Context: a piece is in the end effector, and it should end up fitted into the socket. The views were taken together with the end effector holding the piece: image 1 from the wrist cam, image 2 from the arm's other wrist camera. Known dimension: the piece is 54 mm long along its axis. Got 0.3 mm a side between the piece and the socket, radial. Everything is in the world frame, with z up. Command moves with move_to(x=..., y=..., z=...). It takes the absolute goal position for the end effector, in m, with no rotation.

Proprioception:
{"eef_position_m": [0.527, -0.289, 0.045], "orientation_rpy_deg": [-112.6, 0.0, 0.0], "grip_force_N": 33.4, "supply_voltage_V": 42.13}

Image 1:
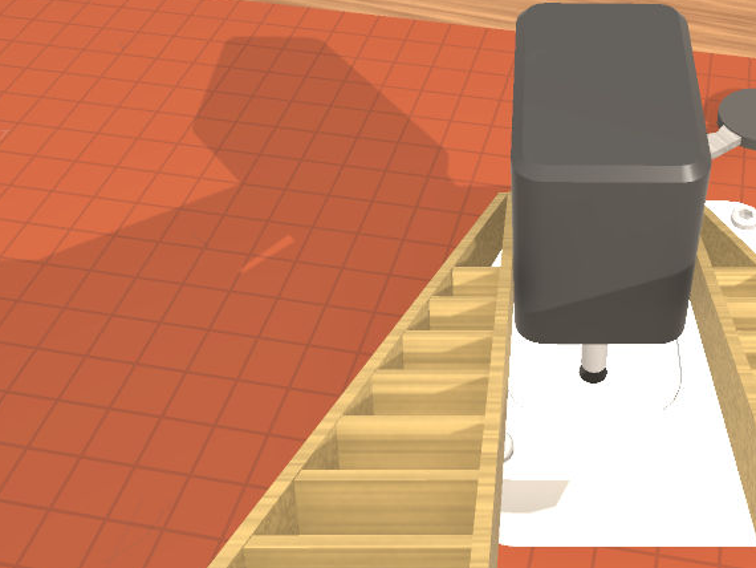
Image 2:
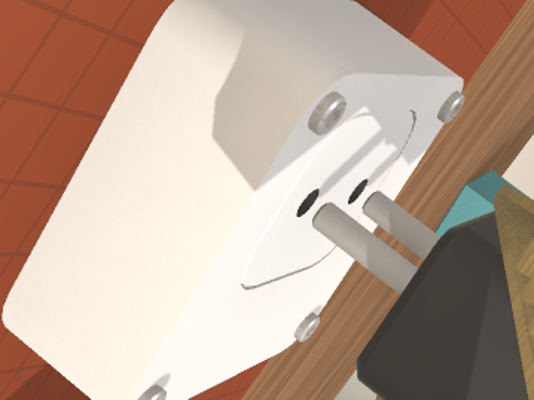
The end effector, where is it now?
[0.527, -0.289, 0.045]
